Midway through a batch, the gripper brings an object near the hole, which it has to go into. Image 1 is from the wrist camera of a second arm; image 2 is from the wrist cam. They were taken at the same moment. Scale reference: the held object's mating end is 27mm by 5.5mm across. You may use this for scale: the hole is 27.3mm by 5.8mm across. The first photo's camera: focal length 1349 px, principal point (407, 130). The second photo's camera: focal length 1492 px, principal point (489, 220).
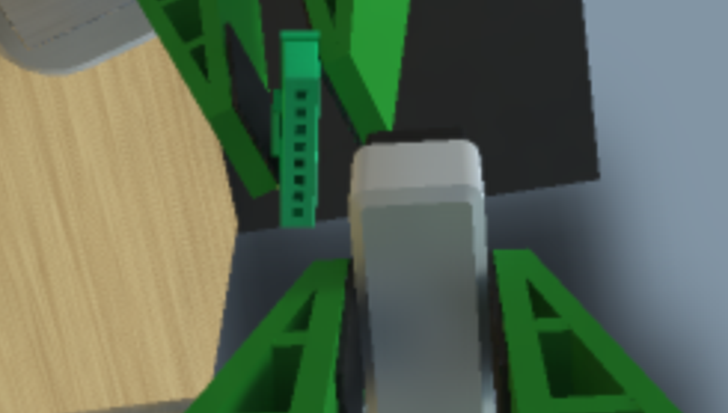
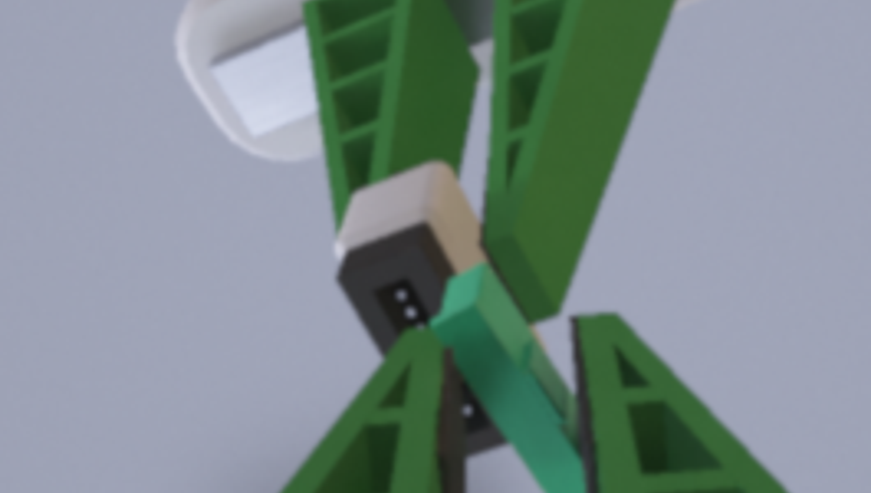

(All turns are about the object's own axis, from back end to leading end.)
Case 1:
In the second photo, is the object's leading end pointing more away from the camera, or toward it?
Away
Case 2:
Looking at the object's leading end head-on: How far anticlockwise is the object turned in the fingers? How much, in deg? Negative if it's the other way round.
-27
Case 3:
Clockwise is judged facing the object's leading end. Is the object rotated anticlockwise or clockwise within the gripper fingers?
Clockwise
